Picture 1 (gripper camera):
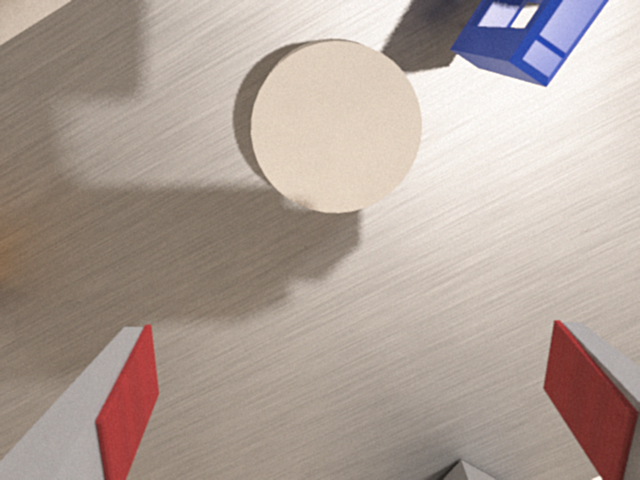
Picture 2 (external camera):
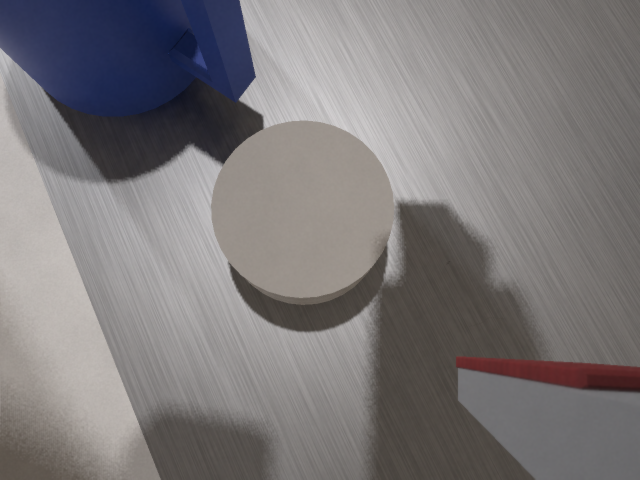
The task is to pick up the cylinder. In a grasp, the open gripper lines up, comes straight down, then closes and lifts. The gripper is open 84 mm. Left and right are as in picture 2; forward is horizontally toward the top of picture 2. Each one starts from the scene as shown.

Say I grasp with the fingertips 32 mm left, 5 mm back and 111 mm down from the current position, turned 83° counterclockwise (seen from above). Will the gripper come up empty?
No.

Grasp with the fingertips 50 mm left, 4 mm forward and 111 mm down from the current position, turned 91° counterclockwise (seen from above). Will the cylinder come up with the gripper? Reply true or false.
false

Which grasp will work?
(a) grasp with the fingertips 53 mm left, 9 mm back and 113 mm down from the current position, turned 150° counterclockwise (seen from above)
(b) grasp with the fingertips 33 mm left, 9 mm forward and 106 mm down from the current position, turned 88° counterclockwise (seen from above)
(b)

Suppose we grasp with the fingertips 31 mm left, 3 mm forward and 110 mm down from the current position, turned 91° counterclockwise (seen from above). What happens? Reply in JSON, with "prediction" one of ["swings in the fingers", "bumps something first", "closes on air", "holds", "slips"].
{"prediction": "holds"}

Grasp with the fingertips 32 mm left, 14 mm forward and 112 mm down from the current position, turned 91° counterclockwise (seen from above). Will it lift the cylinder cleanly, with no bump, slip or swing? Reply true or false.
true

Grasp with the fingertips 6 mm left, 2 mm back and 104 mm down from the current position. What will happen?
It slips out as the fingers close.

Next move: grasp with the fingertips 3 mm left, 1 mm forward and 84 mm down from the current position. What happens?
The fingers miss it, and close on air.

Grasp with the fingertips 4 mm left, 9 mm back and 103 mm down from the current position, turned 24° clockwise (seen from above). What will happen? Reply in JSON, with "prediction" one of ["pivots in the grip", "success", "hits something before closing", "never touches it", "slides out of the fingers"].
{"prediction": "slides out of the fingers"}
